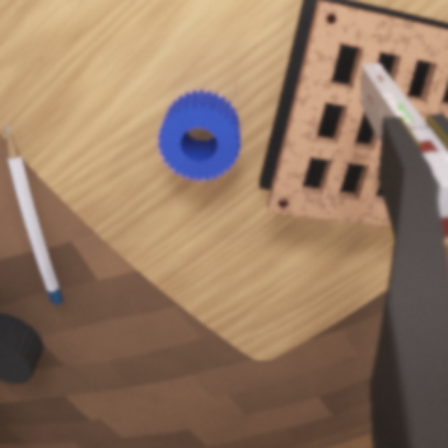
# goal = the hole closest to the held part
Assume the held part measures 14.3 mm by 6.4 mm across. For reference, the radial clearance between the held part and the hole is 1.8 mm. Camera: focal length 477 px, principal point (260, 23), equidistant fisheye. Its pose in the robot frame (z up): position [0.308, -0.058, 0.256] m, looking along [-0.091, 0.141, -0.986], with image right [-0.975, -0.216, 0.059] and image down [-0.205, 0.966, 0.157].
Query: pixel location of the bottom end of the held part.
(369, 82)
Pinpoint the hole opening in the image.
(346, 66)
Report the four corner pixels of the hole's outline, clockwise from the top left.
(340, 43), (363, 47), (352, 89), (329, 85)
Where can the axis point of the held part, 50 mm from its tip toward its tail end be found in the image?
(410, 147)
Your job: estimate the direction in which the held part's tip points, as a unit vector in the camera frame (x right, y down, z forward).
[0.00, -0.22, 0.98]
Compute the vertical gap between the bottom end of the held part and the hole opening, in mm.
25 mm
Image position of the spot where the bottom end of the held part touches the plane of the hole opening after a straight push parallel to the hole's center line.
(352, 65)
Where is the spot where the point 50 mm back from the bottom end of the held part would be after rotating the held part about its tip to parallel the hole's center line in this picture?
(421, 135)
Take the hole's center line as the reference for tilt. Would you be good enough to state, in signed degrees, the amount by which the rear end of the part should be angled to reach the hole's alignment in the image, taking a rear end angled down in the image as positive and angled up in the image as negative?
-3.6°
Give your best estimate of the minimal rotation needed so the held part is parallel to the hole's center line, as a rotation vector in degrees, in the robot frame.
[4, -2, 0]
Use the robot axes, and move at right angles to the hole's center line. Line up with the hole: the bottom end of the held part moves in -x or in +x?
+x
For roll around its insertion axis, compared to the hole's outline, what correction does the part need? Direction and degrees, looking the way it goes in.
Clockwise 13.5°
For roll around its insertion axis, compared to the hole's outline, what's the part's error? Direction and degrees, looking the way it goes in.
Counterclockwise 13.5°
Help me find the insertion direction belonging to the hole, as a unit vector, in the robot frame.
[0.00, 0.00, -1.00]
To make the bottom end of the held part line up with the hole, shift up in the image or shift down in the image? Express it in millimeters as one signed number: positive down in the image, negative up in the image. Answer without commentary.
0
